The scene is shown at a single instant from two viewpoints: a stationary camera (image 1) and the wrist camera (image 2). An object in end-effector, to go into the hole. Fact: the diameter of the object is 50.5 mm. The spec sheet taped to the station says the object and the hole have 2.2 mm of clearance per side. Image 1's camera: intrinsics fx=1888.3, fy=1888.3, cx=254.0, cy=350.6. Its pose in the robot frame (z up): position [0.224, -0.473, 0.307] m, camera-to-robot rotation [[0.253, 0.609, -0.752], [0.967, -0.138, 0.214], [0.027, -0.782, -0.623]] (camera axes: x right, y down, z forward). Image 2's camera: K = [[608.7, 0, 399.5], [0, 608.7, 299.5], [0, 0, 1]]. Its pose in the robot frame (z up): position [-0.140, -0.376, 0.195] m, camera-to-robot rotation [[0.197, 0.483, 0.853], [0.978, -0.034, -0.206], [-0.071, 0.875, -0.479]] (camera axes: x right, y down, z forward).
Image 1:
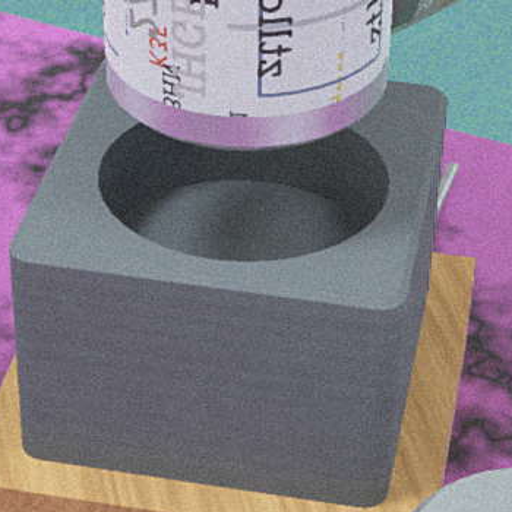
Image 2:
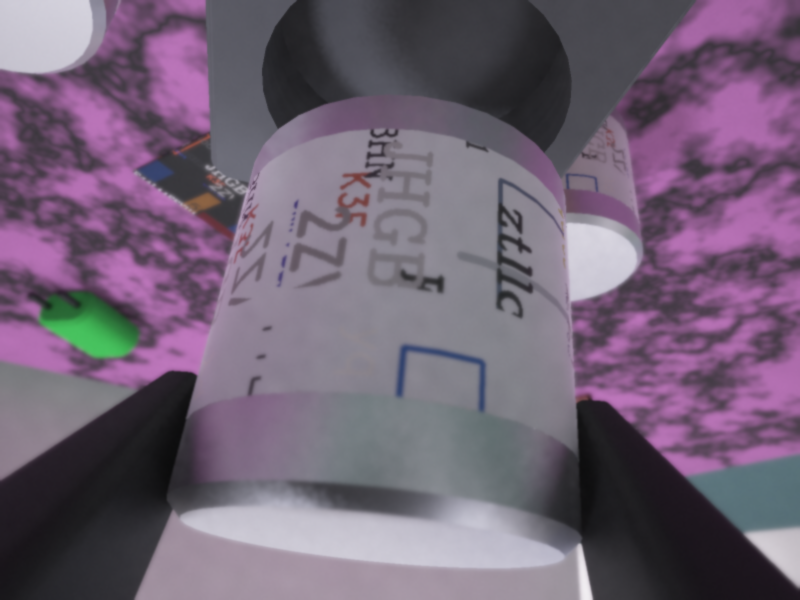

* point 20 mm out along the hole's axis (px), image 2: (407, 194)
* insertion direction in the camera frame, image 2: [0.07, -0.88, 0.48]
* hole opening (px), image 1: (243, 176)
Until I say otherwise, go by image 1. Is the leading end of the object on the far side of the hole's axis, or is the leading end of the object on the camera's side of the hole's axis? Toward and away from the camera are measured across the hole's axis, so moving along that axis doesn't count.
camera's side
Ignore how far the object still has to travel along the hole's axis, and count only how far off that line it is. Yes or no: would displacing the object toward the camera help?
No
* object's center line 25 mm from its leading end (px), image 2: (392, 341)
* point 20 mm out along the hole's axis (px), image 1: (246, 83)
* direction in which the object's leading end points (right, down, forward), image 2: [0.09, -0.88, 0.47]
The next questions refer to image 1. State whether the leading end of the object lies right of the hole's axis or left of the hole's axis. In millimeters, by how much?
0.1 mm right
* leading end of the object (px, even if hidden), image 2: (407, 204)
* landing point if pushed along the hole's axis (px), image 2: (414, 110)
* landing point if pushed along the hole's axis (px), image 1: (244, 179)
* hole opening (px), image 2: (414, 106)
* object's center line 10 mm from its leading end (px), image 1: (247, 31)
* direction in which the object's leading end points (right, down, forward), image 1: [-0.01, 0.78, 0.63]
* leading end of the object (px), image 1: (247, 80)
